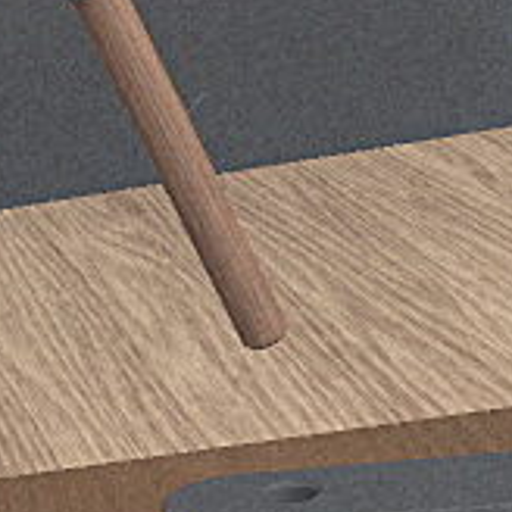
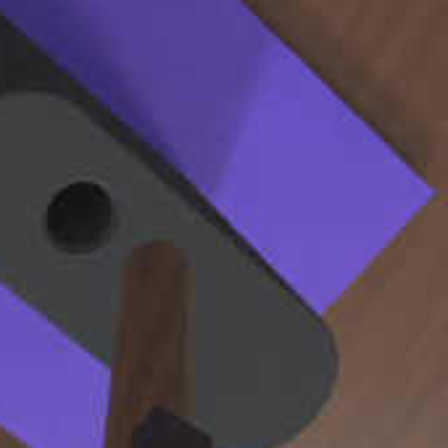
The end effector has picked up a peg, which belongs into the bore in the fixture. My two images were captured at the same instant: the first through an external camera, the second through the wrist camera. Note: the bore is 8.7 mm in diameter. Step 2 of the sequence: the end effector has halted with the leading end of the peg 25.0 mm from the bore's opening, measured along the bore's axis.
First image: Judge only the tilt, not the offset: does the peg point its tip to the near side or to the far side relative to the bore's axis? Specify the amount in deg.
far side, 9°

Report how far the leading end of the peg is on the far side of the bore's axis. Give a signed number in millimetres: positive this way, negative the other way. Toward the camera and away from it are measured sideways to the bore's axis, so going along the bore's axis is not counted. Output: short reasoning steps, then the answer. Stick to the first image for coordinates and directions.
The first image: tip at [268, 338], bore at [290, 491]
The second image: tip at [157, 270], bore at [81, 216]
Let g be the gap along the axis, d the offset away from the first image's camera, and s the offset to the right in the first image
s ≈ -1.6 mm
In the first image it looks 24.4 mm out along the axis: 0.93 g + 0.37 d = 24.4
In the second image it looks 2.8 mm across the axis (right is positive): 0.98 d + 0.17 s = 2.8
Solving: g = 25.0 mm, d = 3.1 mm
Answer: 3.1

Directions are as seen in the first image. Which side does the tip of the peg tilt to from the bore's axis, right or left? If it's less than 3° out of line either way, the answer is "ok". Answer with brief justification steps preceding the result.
Tip at [268, 338]
50 mm back along its center line: [131, 64]
If it were straight, that would be at [243, 18]
The difference has a component of 113.8 px left
At about 6.75 px/mm, that's 113.8 / 6.75 = 16.9 mm
Its tail end leans asin(16.9 / 50) = 20° that way, so its tip points right
Answer: right

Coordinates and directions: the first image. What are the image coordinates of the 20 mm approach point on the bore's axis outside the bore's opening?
[281, 374]

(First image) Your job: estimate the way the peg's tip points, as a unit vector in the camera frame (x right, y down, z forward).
[0.46, 0.74, 0.49]

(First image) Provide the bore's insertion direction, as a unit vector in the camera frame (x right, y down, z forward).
[0.12, 0.90, 0.42]

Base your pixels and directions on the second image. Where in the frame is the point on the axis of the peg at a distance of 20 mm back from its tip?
[154, 327]

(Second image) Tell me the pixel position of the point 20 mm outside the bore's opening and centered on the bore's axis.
[133, 281]

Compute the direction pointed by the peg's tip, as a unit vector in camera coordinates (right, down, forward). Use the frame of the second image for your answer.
[-0.01, -0.26, 0.96]

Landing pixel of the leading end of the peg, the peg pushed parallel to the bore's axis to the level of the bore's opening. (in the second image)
[89, 190]

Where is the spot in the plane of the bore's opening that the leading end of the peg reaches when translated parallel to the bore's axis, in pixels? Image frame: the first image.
[279, 485]

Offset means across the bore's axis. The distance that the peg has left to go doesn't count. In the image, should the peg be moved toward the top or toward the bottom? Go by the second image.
Bottom

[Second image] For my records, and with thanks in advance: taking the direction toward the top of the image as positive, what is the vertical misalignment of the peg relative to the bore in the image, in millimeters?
+3.3 mm
